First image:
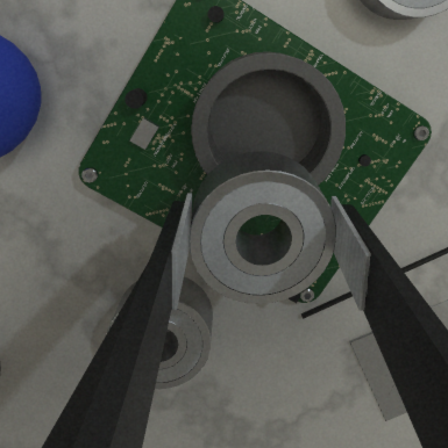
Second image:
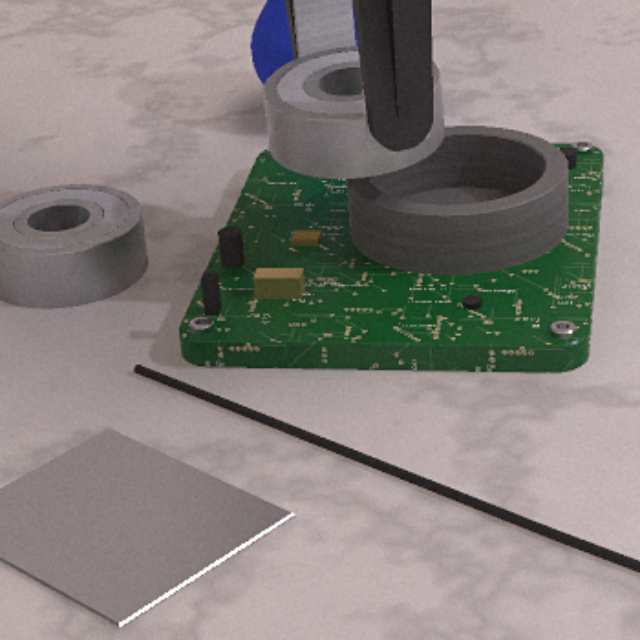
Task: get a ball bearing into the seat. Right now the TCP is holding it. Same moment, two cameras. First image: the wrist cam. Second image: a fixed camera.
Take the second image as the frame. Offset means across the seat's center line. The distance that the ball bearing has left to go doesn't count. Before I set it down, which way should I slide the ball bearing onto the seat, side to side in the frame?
Right
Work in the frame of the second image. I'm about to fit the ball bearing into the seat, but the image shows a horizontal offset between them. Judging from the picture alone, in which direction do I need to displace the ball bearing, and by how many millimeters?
Right, 23 mm.
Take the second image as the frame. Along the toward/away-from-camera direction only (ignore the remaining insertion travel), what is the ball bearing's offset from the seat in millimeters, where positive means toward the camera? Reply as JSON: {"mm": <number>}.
{"mm": 6}
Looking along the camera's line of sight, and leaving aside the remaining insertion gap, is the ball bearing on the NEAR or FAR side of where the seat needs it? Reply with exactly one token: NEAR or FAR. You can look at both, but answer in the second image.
NEAR
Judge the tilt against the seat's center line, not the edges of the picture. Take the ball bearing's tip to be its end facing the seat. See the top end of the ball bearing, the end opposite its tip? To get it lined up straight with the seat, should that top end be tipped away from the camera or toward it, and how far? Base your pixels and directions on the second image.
Away from the camera, 3 degrees.
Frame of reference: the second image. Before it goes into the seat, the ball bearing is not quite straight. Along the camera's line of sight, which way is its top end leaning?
Toward the camera
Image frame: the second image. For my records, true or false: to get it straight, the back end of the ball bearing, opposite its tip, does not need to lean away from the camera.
False
